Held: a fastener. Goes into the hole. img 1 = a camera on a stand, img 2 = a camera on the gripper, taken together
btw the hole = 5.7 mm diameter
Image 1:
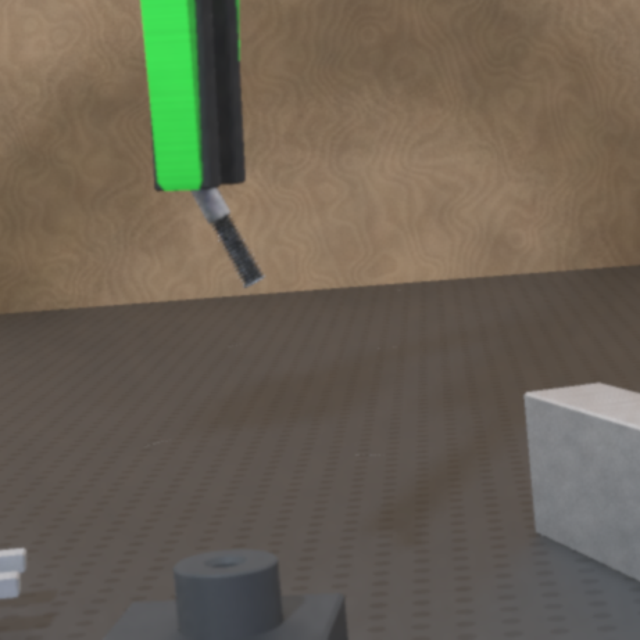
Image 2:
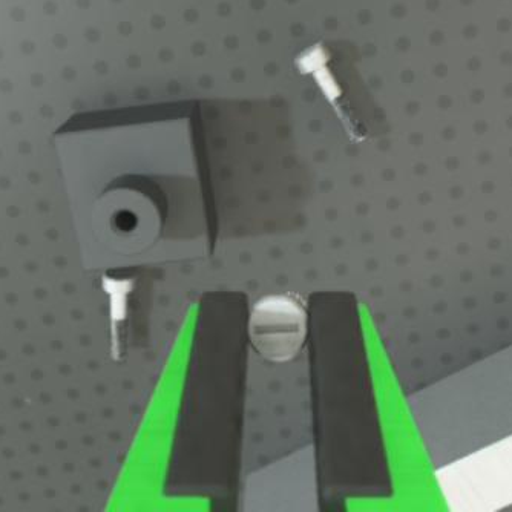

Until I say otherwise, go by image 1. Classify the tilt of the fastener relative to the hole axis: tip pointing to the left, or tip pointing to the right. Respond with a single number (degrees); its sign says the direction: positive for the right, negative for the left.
24

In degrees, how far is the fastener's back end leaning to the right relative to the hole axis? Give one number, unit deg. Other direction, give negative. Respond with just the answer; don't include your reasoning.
-24

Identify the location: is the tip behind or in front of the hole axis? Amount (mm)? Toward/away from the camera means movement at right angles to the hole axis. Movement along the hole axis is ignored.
39.5 mm behind

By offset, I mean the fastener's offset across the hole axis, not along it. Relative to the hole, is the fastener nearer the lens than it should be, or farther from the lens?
Farther
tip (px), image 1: (255, 282)
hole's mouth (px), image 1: (225, 561)
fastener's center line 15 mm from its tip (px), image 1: (217, 214)
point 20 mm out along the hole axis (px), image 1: (215, 444)
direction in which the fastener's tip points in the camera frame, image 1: [0.48, 0.88, -0.02]
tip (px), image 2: (292, 305)
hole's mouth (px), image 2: (125, 223)
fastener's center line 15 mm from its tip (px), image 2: (285, 316)
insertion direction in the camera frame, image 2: [0.01, -0.30, 0.95]
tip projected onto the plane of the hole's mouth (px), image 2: (289, 213)
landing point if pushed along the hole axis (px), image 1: (274, 508)
